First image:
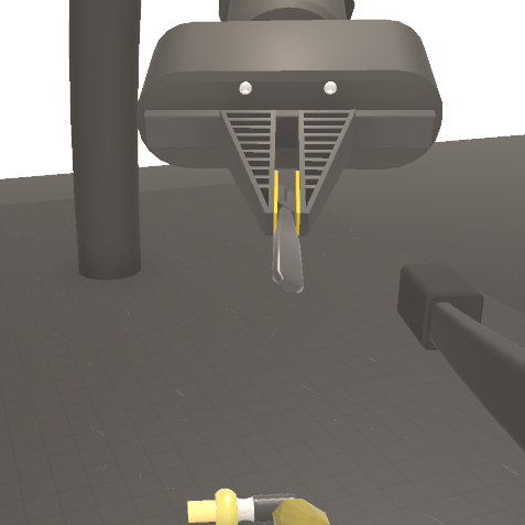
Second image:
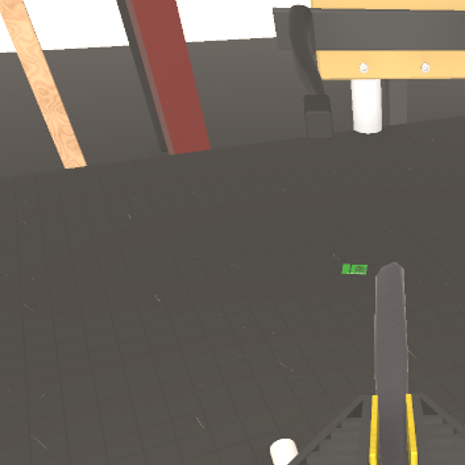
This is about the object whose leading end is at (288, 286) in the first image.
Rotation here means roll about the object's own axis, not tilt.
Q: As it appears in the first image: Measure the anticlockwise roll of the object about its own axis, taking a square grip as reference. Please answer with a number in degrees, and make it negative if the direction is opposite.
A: -29
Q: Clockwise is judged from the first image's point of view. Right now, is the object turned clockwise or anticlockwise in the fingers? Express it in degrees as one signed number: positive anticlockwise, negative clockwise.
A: -29
